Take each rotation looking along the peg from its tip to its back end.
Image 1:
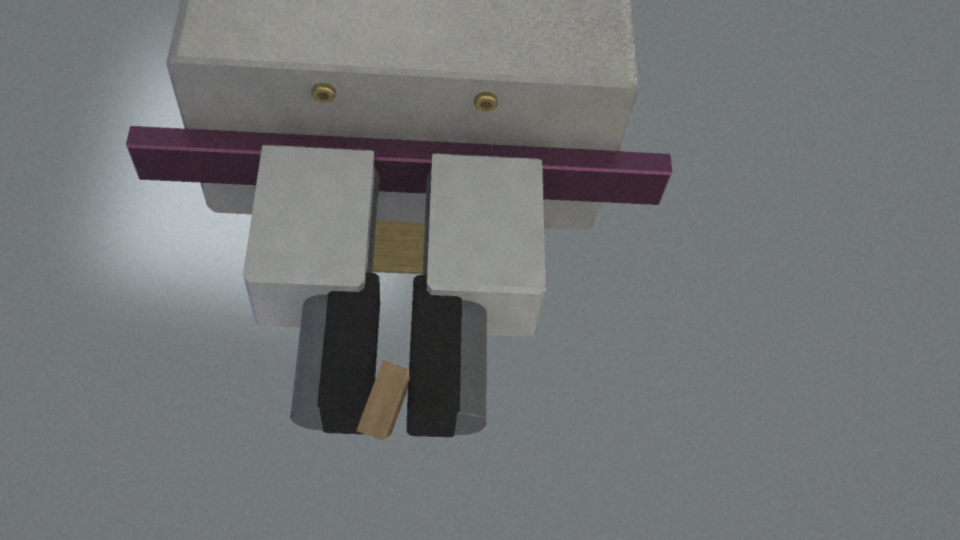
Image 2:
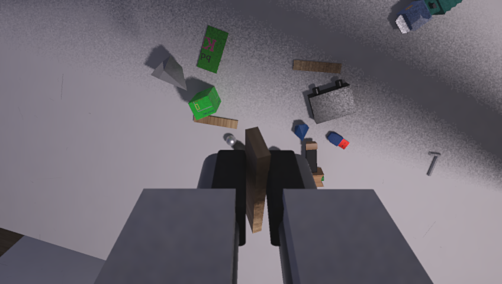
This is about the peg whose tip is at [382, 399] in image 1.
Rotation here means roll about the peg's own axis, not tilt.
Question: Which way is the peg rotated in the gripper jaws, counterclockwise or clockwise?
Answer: Clockwise
